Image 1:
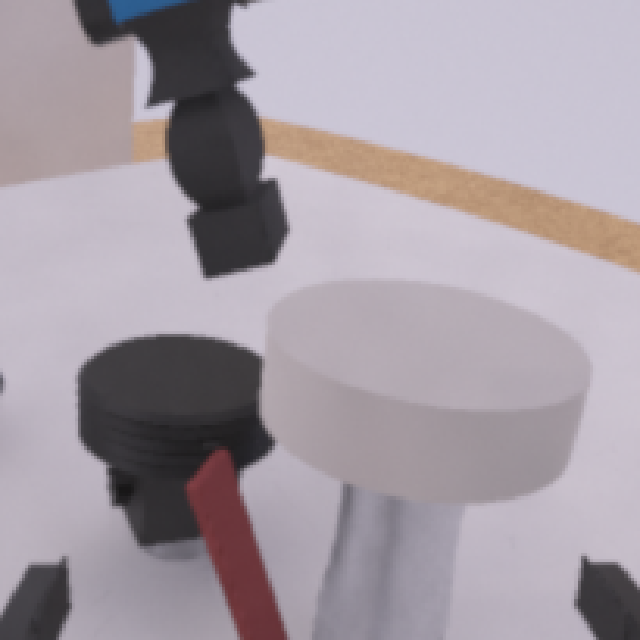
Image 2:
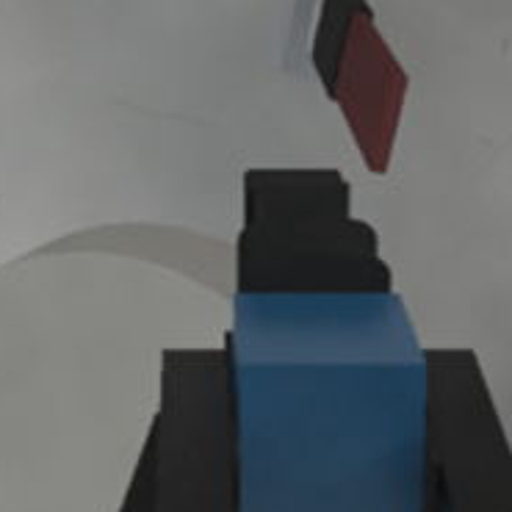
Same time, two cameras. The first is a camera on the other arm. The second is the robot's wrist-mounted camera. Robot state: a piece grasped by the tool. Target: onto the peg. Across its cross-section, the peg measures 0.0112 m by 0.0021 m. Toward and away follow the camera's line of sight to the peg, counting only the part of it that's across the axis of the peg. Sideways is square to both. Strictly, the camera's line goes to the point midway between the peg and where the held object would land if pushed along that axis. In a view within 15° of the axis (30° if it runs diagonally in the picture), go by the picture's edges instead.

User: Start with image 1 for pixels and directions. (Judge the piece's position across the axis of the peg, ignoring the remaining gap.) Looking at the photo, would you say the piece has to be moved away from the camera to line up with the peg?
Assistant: No

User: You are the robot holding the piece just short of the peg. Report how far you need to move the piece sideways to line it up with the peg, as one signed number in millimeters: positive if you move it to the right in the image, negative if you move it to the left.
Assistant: -14.1 mm

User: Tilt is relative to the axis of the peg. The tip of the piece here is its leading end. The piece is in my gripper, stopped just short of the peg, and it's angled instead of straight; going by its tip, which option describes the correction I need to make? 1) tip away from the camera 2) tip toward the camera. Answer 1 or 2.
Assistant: 2
